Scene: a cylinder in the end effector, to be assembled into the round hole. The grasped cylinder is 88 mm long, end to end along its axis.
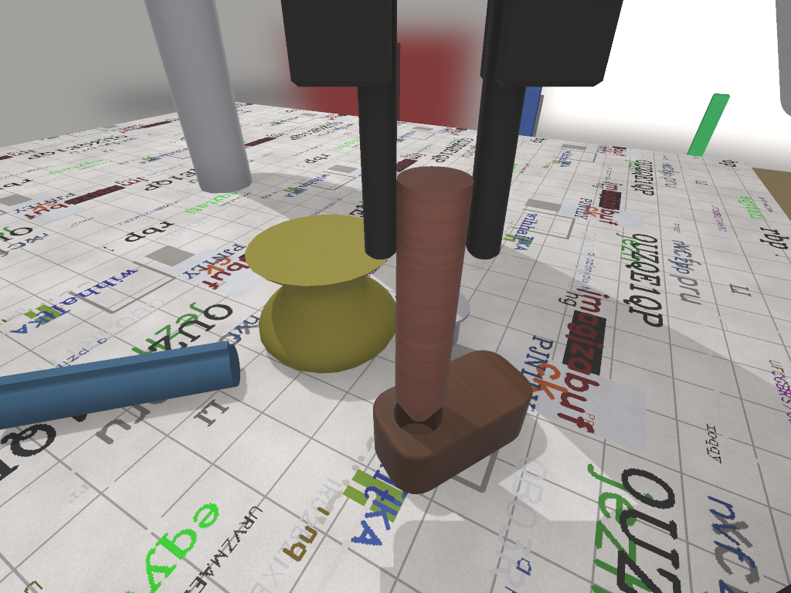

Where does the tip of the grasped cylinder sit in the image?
(419, 412)
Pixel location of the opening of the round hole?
(418, 413)
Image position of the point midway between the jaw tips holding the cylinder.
(431, 251)
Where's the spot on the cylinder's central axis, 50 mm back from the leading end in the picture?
(426, 305)
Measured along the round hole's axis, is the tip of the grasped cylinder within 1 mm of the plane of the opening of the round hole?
yes
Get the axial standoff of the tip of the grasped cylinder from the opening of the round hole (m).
0.0002 m
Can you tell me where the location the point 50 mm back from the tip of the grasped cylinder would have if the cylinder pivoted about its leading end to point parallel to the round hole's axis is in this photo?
(425, 305)
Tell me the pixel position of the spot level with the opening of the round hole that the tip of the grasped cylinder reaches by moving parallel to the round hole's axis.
(419, 412)
